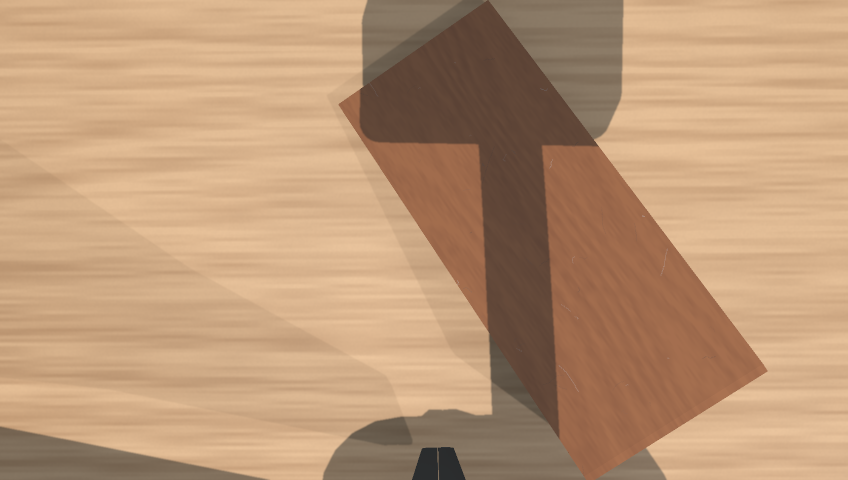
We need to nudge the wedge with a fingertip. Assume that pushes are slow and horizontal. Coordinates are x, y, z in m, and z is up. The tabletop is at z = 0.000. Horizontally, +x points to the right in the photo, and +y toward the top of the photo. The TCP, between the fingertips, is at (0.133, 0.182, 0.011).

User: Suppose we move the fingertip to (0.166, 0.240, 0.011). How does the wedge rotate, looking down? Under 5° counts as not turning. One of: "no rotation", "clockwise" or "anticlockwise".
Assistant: no rotation

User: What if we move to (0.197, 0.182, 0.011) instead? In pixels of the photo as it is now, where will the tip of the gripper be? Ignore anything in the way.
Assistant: (690, 466)

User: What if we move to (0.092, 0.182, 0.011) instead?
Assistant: (275, 463)
